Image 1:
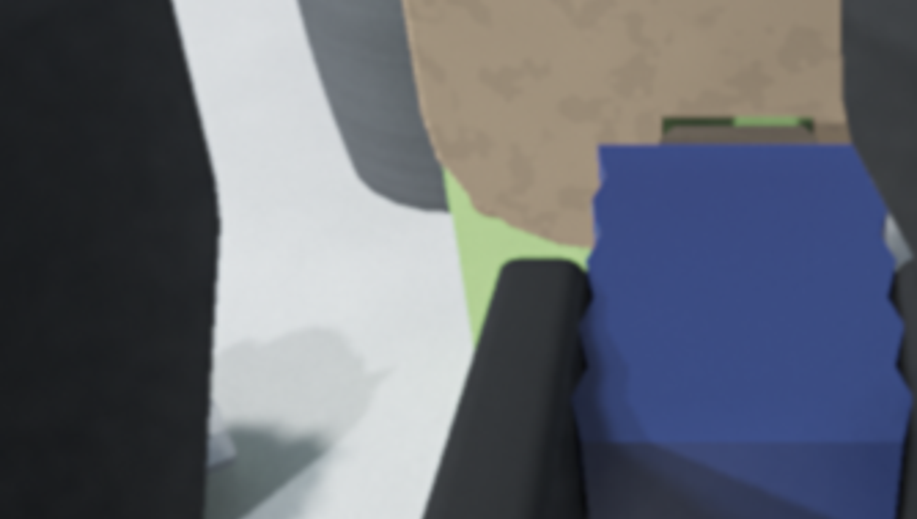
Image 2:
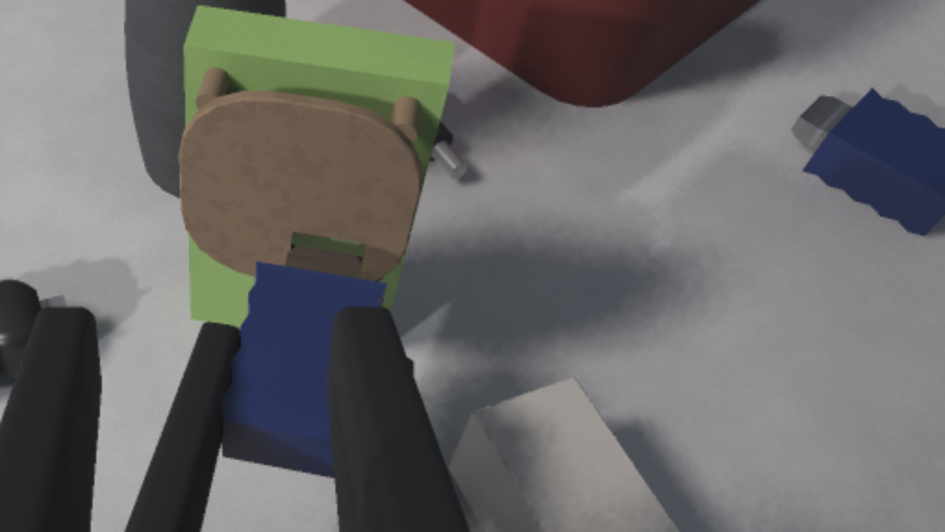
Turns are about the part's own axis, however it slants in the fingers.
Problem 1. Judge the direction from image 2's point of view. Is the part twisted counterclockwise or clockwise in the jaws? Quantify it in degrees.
0.0°
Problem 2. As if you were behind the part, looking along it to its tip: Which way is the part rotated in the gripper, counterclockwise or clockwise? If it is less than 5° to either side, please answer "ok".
ok
